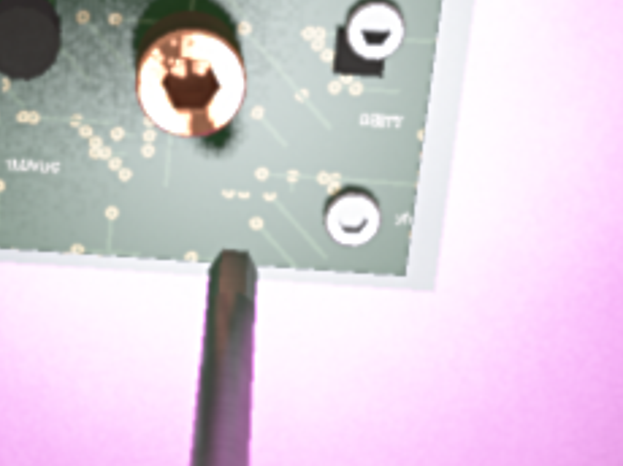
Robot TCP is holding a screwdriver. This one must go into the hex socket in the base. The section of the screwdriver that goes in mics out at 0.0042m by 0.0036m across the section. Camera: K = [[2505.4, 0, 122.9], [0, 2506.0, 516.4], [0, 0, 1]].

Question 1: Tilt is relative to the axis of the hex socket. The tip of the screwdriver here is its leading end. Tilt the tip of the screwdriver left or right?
Left
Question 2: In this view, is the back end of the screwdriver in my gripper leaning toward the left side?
Yes
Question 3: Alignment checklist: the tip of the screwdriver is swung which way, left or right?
right
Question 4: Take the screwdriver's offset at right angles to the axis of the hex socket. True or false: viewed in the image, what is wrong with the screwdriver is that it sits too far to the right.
True
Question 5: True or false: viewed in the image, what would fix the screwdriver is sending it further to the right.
False
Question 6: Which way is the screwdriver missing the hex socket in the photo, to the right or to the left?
It's missing it to the right.
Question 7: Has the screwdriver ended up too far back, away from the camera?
Yes
